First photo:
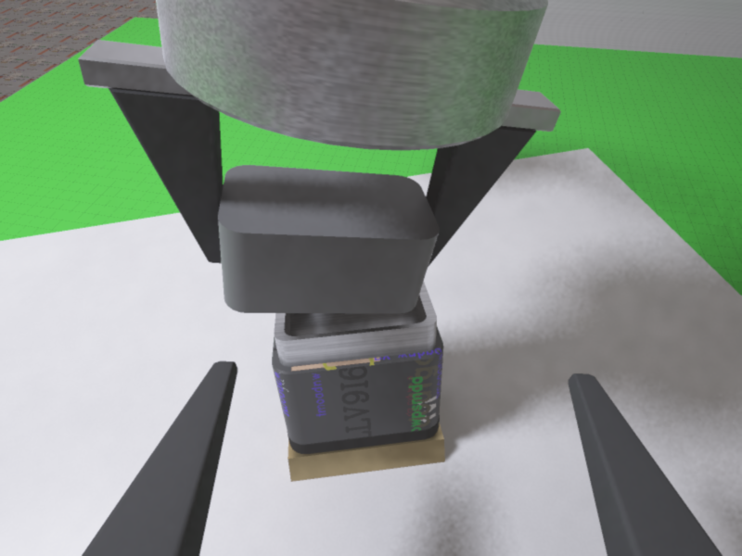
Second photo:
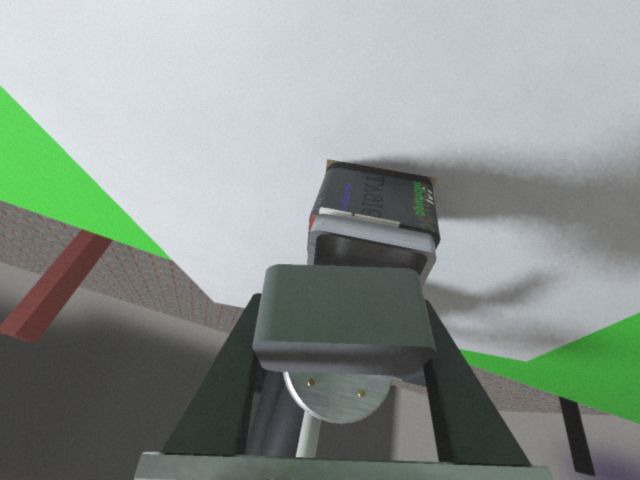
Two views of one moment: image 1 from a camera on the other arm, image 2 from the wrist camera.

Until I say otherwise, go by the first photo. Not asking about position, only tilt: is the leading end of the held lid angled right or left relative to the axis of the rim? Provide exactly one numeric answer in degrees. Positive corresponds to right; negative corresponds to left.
-10.6
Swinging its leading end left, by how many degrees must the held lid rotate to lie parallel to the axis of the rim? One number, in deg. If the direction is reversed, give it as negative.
-10.6
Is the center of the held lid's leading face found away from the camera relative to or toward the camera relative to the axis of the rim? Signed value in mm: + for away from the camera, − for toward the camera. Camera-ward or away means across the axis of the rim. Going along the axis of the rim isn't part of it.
-2
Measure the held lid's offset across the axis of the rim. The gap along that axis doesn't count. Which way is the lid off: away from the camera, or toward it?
toward
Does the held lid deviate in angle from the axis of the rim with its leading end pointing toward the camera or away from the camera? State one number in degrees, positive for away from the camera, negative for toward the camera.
8.0
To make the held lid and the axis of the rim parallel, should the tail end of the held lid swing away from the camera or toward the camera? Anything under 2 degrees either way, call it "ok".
Away
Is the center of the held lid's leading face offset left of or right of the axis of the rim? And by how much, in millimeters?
Left, 9 mm
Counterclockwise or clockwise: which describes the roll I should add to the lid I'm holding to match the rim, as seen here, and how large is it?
Clockwise, 2.5°.
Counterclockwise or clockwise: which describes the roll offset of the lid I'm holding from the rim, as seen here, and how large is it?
Counterclockwise, 2.5°.
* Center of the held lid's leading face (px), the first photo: (322,275)
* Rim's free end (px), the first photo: (353,305)
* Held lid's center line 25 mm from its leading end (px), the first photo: (329,210)
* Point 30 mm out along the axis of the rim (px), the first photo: (347,228)
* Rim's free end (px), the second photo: (366,264)
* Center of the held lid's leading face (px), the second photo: (339,288)
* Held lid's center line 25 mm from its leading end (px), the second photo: (341,350)
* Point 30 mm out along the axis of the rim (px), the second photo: (359,323)
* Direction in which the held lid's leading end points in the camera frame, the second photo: [0.03, -0.78, 0.63]
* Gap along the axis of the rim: 15 mm
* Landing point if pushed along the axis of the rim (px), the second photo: (344,262)
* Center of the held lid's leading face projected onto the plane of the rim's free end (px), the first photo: (326,311)
